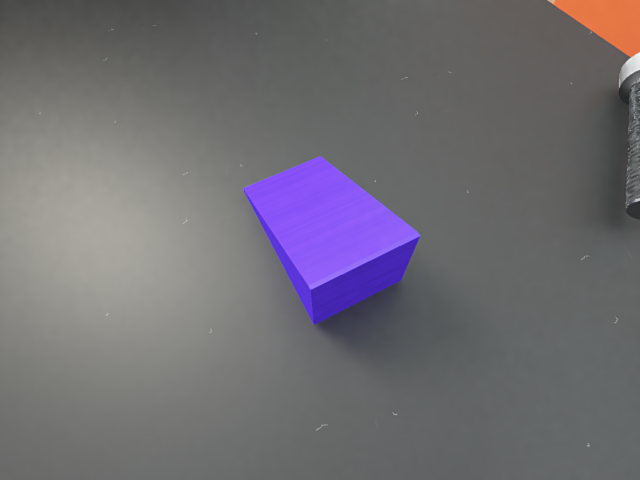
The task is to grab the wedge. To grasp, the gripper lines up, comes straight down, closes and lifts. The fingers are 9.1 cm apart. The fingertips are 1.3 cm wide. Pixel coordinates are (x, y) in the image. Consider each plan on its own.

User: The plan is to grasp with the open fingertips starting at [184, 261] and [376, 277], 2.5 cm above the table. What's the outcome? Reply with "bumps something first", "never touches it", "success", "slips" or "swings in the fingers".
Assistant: bumps something first

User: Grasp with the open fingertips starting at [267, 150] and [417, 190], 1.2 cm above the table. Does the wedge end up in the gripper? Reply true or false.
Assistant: false
